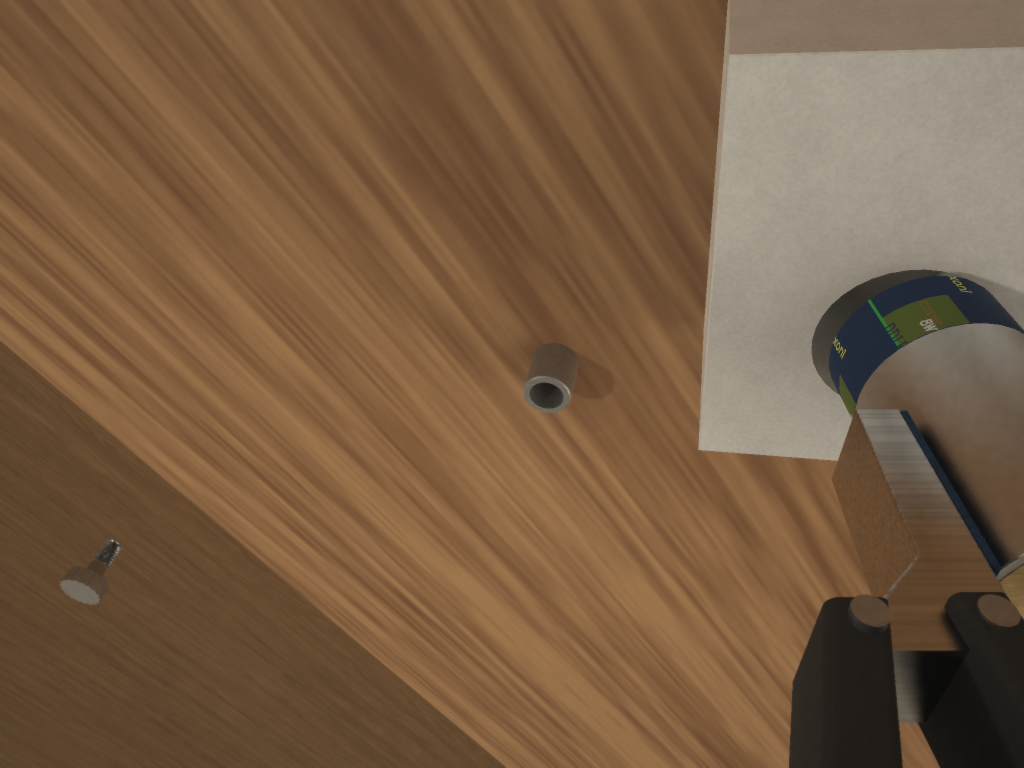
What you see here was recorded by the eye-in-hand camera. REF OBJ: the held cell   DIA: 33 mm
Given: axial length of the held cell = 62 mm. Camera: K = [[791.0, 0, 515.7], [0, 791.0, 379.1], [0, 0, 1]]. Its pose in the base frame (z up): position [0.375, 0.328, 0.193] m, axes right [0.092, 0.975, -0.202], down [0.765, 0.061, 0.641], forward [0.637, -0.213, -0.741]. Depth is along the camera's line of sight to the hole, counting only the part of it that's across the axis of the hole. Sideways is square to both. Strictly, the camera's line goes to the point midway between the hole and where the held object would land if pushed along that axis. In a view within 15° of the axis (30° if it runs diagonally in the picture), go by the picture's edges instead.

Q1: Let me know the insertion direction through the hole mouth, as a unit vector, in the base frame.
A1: [0.00, 0.00, -1.00]
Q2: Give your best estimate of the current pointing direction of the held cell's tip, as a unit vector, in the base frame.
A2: [0.03, -0.21, -0.98]
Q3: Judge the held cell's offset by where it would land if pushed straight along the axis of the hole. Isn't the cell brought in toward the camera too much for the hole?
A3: Yes
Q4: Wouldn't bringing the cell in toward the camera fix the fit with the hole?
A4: No
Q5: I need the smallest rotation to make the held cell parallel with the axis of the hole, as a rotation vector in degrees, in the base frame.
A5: [12, 2, 0]
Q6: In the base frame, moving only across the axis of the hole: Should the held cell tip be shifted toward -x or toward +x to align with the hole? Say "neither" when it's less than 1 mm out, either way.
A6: +x
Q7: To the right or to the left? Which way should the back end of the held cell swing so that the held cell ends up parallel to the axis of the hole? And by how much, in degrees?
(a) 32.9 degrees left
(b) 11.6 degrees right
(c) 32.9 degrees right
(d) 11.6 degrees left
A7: d
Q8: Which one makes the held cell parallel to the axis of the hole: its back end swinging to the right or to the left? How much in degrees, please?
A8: left, 11.6 degrees
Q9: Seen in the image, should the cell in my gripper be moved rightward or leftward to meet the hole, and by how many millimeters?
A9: Leftward, 1.5 mm
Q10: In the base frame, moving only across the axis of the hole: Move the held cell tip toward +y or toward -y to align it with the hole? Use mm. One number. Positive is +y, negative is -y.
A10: -0.4
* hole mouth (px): [904, 344]
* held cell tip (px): [913, 346]
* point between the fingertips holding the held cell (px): [990, 446]
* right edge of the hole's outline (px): [1003, 320]
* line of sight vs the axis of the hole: 38.9 degrees
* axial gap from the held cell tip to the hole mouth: 4.7 mm
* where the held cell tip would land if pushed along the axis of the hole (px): [909, 332]
